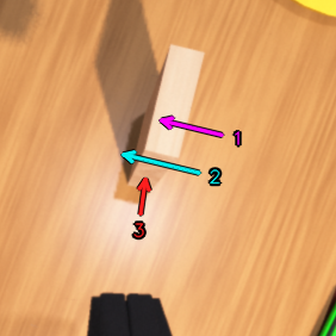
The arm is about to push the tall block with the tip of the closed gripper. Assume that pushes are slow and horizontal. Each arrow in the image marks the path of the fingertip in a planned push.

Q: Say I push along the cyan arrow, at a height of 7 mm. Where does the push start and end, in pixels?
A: From (198, 172) to (124, 154)

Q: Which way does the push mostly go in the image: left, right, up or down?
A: left

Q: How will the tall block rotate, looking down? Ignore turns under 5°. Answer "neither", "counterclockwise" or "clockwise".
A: clockwise
